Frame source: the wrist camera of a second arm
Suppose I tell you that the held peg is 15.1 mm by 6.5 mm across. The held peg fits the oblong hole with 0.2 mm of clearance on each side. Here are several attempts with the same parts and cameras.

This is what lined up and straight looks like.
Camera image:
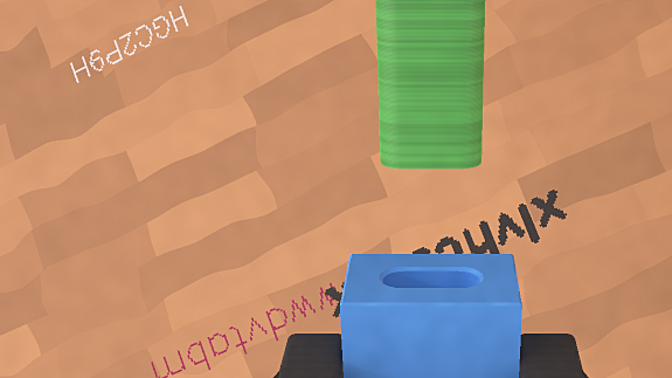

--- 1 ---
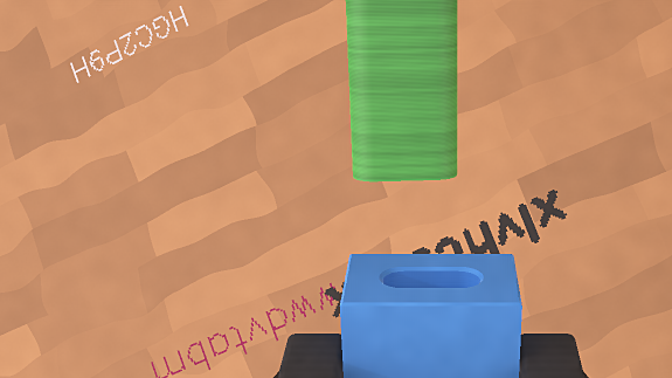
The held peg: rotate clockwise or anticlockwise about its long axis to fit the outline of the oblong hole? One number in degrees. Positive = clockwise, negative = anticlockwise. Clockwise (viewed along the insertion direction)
4
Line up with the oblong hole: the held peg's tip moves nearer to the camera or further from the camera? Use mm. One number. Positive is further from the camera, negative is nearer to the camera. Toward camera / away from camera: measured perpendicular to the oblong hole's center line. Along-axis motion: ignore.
5.1
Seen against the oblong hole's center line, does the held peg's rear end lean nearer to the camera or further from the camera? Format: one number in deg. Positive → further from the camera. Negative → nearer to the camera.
6
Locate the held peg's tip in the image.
(405, 175)
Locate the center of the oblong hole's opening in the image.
(431, 277)
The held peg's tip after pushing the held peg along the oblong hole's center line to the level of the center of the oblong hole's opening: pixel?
(407, 291)
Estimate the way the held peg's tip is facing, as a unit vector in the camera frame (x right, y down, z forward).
[0.01, 0.92, 0.39]

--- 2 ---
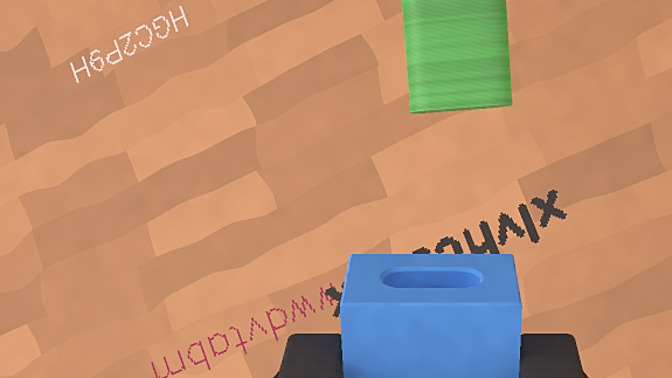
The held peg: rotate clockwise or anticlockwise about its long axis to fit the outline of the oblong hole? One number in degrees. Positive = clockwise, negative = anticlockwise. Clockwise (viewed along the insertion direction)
-1
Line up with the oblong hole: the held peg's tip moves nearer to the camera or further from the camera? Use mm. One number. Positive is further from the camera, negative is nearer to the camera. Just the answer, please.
-2.3
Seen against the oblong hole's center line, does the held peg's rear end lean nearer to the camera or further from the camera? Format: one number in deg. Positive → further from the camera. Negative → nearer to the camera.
19
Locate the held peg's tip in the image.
(461, 109)
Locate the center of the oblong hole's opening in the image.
(431, 277)
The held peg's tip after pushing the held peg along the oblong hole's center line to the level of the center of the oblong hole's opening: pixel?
(459, 271)
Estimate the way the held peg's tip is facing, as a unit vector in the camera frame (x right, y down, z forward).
[0.07, 0.98, 0.17]

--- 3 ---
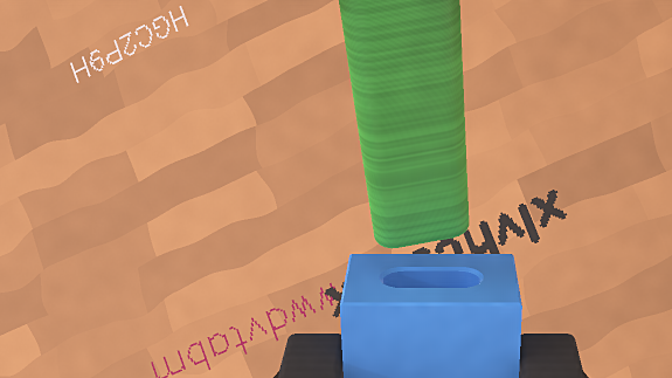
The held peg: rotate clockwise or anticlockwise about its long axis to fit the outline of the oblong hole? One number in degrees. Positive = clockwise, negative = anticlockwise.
11
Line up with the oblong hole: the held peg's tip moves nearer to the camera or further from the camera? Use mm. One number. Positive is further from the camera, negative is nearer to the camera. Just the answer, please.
-2.0
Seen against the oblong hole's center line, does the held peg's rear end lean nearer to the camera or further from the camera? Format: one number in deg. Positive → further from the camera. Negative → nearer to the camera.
-23
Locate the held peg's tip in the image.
(421, 228)
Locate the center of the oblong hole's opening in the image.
(431, 277)
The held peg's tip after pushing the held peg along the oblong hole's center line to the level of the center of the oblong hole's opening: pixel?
(422, 271)
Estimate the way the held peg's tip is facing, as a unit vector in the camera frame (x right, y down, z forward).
[0.06, 0.62, 0.78]
